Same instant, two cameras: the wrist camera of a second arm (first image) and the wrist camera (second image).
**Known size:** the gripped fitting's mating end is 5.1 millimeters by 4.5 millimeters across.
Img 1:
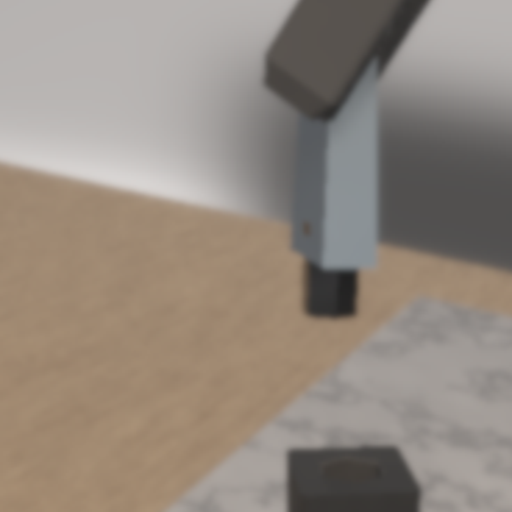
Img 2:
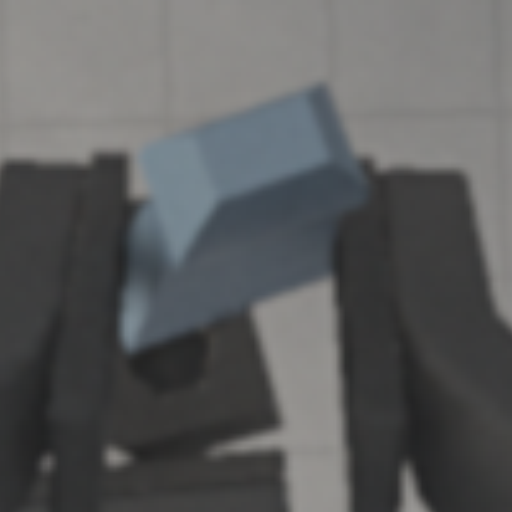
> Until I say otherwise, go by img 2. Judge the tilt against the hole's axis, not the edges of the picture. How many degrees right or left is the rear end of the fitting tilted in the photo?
5.9° right.
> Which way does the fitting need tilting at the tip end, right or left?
Right
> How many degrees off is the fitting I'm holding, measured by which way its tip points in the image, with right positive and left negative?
-5.9°
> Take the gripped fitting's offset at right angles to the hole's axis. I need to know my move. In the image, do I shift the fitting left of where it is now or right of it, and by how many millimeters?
Left of it, 3.9 mm
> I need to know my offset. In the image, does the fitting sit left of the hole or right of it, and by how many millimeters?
Right of it, 3.9 mm
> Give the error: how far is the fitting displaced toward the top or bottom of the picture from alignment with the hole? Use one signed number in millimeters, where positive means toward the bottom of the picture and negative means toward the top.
-2.8 mm
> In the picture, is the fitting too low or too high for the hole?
It's too high in the picture.
